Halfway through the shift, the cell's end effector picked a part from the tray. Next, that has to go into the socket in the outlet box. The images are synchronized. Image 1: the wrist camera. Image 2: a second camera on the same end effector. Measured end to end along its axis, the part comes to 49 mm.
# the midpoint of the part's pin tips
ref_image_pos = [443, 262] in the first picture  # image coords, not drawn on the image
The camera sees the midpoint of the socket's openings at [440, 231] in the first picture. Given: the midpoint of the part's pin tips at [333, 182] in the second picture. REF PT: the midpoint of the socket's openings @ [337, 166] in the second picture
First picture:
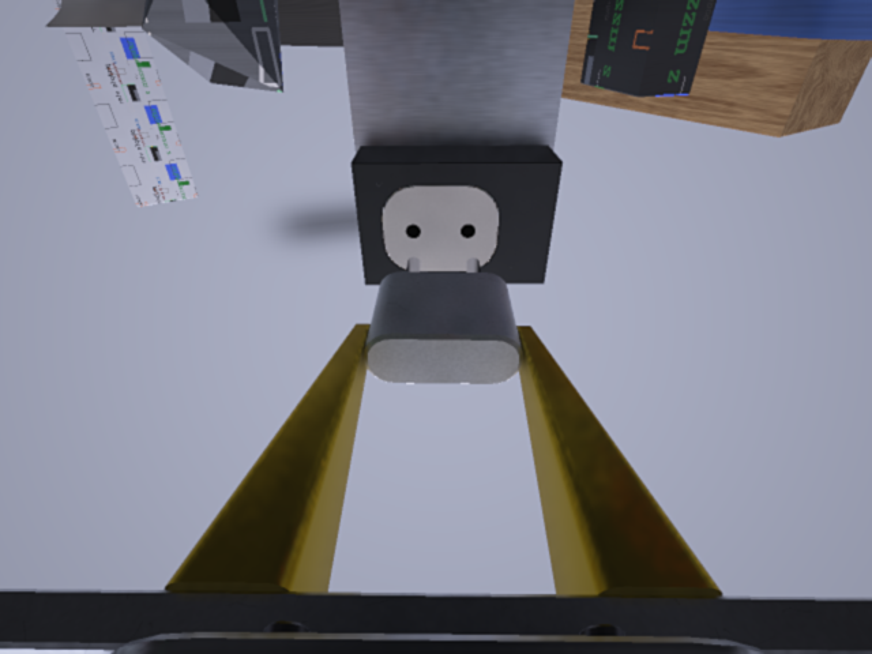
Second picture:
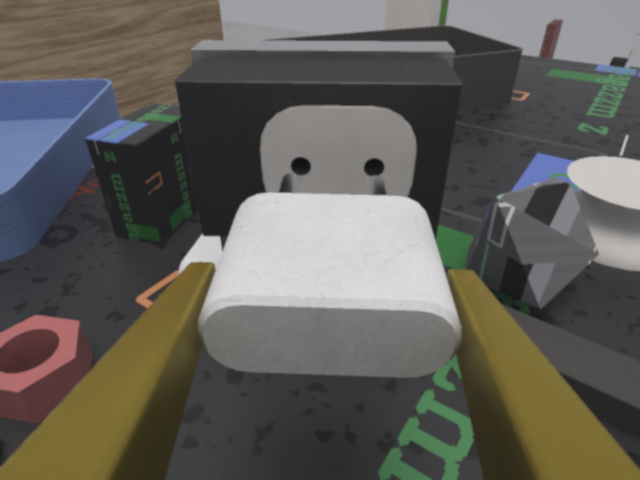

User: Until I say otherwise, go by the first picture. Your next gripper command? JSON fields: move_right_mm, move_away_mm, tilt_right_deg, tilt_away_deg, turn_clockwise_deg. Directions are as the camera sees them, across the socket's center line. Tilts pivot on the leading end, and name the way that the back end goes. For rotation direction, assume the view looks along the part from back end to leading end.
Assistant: {"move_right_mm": -0.6, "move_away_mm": -3.9, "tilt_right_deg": 1, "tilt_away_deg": -1, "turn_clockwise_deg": -1}
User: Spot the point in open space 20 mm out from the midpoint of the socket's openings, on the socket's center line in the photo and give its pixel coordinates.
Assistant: [441, 257]
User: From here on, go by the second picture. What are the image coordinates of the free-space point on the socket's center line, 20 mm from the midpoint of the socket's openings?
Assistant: [335, 206]
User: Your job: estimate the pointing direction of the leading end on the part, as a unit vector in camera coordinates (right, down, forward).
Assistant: [0.04, -0.56, 0.82]
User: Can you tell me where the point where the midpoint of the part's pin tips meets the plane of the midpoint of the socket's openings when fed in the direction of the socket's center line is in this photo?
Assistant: [334, 152]
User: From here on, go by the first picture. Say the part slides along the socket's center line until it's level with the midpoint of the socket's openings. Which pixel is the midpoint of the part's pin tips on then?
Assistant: [442, 241]
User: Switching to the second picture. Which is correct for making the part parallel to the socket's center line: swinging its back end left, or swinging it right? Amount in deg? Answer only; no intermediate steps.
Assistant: left, 1°
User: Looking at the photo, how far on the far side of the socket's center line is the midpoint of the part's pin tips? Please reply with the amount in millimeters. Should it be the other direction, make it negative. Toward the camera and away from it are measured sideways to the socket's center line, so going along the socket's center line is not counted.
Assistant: -3.9
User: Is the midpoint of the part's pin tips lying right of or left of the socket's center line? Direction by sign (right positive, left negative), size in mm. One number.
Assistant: -0.9
